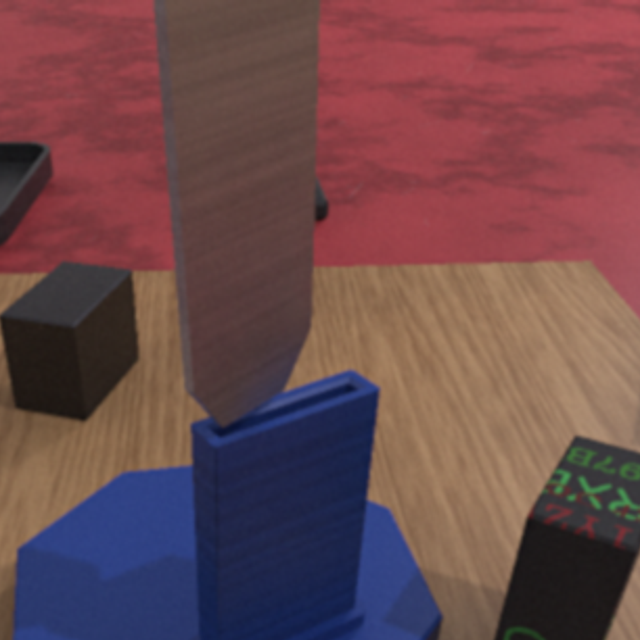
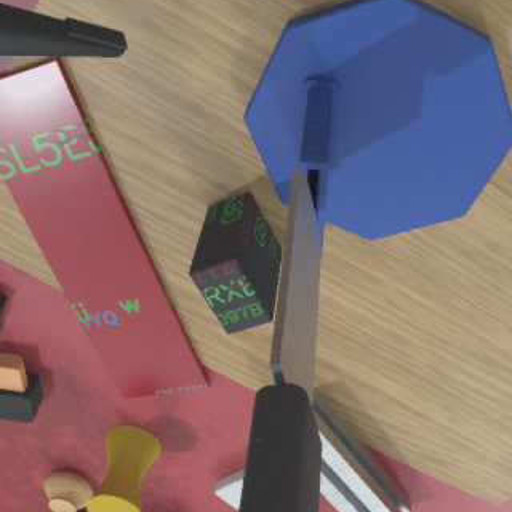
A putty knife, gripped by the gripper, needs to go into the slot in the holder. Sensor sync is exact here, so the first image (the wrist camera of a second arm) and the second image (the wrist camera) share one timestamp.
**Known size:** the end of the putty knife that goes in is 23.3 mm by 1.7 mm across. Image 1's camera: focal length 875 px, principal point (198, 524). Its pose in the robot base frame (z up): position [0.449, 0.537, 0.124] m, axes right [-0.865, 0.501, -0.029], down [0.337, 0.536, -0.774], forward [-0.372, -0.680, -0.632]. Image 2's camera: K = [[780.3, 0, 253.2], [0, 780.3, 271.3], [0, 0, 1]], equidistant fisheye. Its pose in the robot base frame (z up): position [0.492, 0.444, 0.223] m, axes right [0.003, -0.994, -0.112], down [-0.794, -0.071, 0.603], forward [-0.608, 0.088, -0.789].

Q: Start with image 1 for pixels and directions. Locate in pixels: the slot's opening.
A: (287, 405)
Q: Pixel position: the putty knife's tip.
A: (252, 407)
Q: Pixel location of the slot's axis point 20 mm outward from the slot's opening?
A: (293, 274)
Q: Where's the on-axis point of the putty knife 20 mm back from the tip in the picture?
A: (249, 270)
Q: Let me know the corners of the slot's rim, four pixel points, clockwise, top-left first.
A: (210, 426), (349, 379), (360, 386), (220, 435)
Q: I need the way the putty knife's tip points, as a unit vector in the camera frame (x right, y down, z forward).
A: [0.06, 0.77, 0.63]
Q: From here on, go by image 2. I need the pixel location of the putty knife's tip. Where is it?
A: (309, 194)
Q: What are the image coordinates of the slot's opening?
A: (311, 212)
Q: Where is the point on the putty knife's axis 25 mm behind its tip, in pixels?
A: (304, 251)
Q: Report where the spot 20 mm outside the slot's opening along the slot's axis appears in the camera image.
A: (306, 258)
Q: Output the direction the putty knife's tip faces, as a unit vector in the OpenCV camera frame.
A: [0.10, -0.58, 0.81]
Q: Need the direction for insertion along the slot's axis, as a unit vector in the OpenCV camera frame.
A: [0.11, -0.60, 0.79]
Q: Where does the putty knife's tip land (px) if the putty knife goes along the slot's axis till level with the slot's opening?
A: (309, 190)
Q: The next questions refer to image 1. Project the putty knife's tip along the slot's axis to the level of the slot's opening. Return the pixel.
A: (252, 421)
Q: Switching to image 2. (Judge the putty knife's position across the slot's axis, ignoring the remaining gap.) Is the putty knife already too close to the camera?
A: Yes
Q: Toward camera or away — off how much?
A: 6.5 mm toward the camera.
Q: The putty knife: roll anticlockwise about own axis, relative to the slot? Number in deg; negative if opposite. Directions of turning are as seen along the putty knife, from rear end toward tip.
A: 14.7
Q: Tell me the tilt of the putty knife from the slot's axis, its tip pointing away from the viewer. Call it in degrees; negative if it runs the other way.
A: 1.6
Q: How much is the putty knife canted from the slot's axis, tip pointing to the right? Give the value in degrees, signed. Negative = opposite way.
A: -0.7
